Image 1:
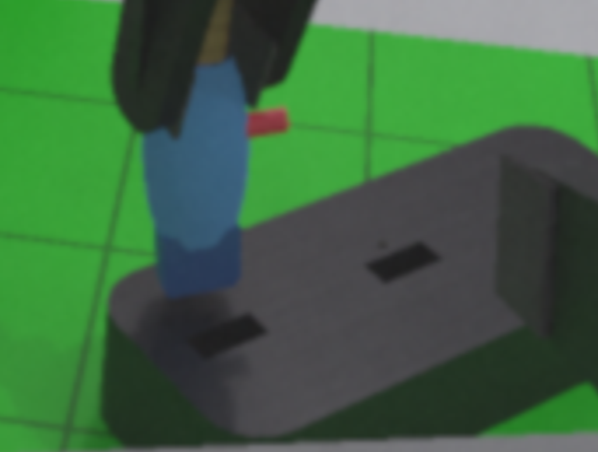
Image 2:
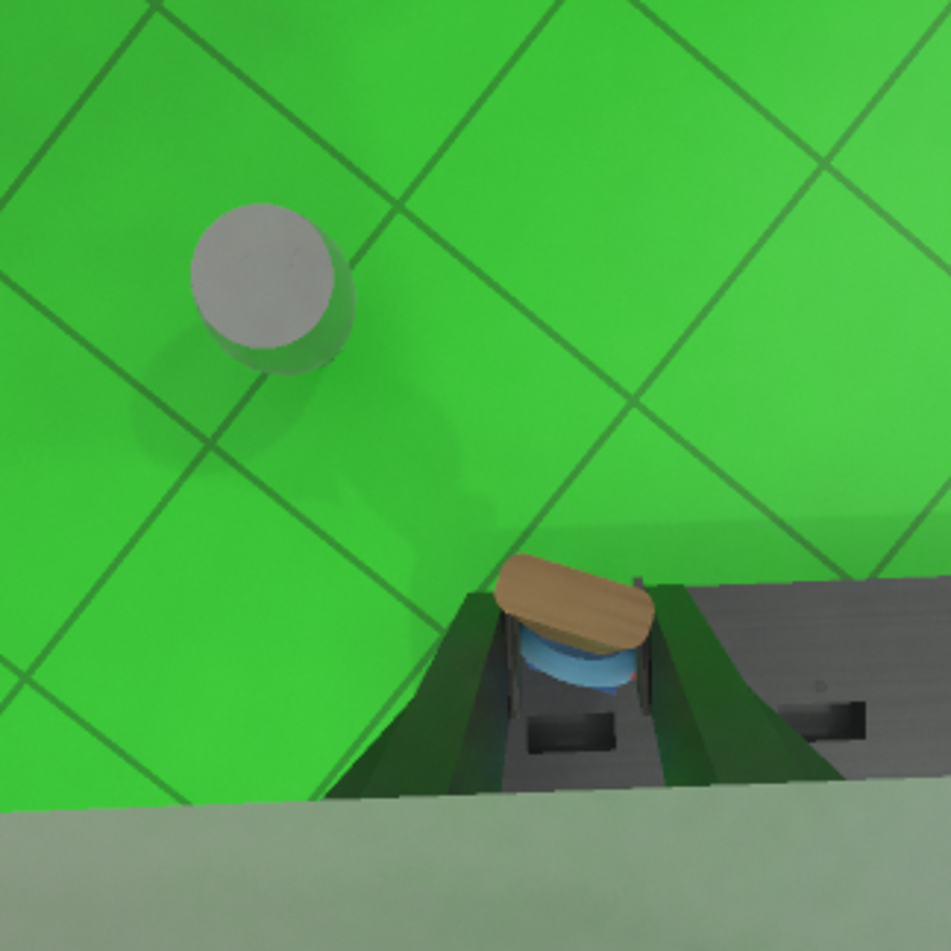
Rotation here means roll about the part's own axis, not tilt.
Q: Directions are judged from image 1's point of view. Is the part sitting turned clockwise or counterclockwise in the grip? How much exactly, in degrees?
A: clockwise, 19.8°

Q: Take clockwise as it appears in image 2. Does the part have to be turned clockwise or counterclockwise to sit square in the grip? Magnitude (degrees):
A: counterclockwise, 19.8°

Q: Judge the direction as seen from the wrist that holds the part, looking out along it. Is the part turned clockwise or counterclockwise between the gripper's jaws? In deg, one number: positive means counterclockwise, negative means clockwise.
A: -19.8

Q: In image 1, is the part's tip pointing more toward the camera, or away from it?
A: away
